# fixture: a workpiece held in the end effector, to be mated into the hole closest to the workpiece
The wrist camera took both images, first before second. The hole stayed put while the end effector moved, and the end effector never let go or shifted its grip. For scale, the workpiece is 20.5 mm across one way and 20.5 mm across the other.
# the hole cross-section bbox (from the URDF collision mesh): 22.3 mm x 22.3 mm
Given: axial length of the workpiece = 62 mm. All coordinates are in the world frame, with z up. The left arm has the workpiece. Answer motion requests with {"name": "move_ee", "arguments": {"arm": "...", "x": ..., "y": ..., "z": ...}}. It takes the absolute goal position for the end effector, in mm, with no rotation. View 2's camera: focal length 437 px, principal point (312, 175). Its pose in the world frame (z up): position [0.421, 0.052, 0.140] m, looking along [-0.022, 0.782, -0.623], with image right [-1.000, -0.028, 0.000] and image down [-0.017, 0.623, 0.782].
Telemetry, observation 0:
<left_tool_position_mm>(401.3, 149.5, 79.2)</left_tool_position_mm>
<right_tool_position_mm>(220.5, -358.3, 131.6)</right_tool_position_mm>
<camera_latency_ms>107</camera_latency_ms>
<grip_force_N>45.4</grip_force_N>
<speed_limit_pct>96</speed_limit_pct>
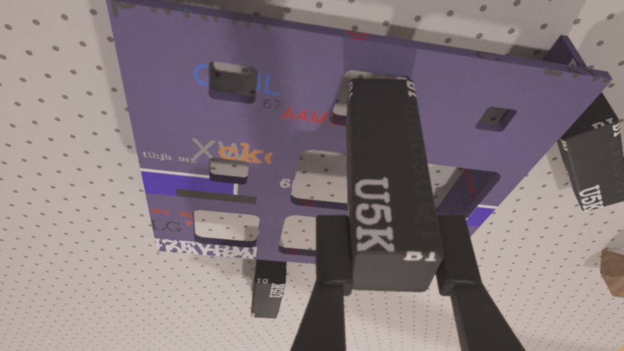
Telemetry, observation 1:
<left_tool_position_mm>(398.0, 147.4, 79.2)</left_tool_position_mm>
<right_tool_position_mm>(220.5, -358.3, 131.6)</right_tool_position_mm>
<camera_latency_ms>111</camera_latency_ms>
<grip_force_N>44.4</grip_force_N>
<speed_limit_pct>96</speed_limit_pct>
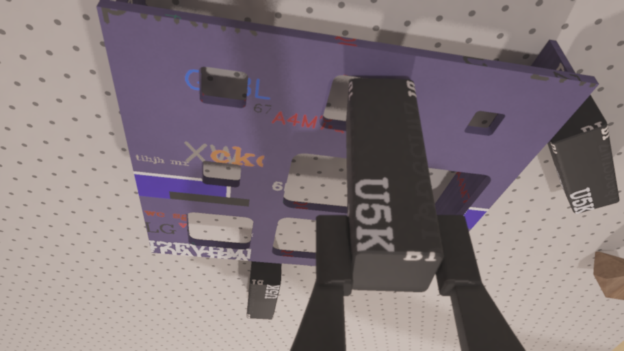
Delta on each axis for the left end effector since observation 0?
(-3.3, -2.1, 0.0)

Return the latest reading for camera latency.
111 ms
